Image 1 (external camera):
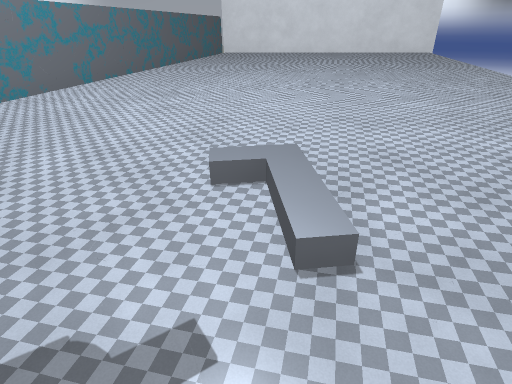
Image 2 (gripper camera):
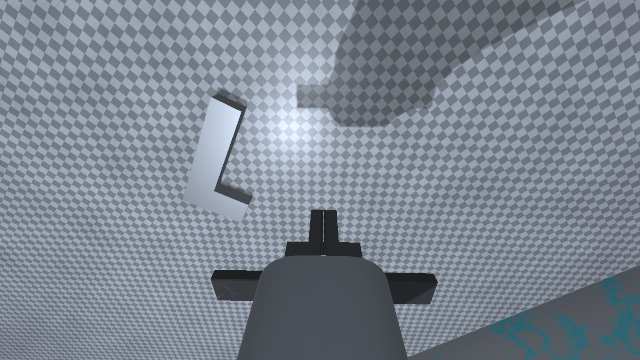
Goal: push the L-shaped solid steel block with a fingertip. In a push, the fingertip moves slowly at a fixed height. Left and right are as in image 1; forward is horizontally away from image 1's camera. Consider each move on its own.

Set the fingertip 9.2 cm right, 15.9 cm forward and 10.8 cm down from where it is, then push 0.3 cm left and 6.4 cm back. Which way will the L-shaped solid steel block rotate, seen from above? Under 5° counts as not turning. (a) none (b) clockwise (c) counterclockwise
a

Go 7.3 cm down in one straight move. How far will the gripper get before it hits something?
All the way

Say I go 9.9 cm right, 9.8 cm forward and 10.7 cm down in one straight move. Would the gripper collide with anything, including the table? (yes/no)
yes

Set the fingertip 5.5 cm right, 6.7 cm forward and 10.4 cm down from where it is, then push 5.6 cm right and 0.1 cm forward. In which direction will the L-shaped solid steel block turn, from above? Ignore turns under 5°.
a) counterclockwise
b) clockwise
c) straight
a

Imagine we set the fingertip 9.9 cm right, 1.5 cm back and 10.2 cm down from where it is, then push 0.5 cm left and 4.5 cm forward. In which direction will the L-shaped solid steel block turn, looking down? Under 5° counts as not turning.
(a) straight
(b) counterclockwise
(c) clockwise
a

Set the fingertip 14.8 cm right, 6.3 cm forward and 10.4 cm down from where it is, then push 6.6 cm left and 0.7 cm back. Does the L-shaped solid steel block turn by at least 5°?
Yes

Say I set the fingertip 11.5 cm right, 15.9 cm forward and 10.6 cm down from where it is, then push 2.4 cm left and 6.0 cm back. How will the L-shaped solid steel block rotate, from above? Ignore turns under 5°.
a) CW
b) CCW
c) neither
c

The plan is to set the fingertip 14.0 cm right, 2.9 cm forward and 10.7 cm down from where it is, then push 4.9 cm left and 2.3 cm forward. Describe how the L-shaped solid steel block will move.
It slides, and turns clockwise by about 25° (seen from above).

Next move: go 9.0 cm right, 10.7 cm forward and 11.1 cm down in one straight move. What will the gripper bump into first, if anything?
The L-shaped solid steel block

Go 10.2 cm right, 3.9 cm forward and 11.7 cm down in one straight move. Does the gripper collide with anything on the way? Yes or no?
Yes

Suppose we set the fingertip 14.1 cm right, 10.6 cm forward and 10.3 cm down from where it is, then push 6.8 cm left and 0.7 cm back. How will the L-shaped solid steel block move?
It slides, and turns counterclockwise by about 35° (seen from above).

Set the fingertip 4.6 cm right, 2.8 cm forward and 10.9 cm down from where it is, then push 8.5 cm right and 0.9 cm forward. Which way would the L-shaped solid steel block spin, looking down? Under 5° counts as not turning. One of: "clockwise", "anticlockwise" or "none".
anticlockwise

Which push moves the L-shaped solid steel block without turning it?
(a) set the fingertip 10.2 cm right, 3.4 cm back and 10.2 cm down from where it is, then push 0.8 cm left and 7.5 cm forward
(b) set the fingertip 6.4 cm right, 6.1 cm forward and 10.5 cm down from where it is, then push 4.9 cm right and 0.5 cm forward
(a)

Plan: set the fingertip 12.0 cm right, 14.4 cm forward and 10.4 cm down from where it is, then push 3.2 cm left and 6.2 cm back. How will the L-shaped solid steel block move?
It slides, and turns counterclockwise by about 25° (seen from above).

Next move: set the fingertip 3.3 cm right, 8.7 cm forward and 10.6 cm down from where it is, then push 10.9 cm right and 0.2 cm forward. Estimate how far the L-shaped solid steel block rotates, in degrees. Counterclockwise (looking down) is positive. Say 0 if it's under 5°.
-48

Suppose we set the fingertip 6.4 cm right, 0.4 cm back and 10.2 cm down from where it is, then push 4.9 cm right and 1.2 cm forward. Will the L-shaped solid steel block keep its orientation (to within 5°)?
No.
